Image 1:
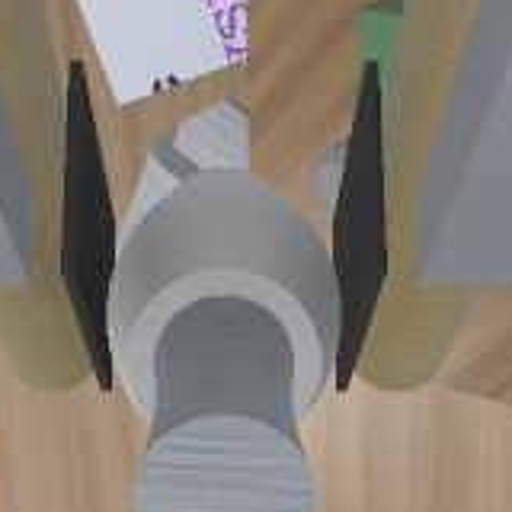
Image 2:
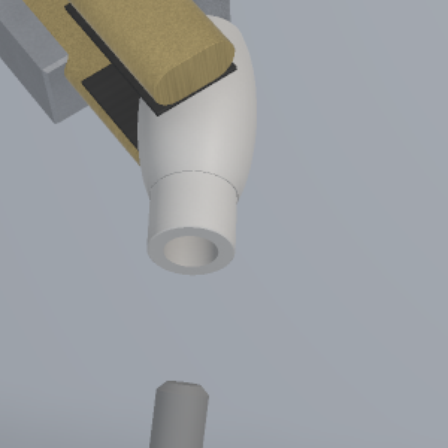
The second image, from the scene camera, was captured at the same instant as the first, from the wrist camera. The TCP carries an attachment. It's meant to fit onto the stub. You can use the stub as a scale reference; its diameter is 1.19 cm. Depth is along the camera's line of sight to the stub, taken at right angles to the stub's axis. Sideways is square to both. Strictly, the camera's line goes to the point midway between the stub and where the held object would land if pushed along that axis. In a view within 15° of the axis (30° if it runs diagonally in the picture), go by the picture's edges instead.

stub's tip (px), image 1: [334, 185]
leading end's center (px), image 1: [224, 232]
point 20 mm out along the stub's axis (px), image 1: [267, 225]
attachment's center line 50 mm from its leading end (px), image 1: [224, 334]
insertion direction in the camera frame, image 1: [0.57, -0.39, 0.72]
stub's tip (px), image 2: [183, 383]
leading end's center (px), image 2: [190, 251]
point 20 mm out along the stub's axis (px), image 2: [194, 295]
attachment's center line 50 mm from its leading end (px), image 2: [199, 74]
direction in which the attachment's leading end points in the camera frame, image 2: [-0.09, 0.85, -0.52]
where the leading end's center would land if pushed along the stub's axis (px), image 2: [174, 382]
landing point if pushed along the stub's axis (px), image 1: [327, 173]

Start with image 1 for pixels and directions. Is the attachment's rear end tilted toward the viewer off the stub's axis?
yes

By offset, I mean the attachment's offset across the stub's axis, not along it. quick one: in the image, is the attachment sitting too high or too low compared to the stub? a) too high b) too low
a

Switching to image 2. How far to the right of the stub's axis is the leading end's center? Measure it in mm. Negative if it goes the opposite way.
-2.0

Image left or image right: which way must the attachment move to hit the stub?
Image right
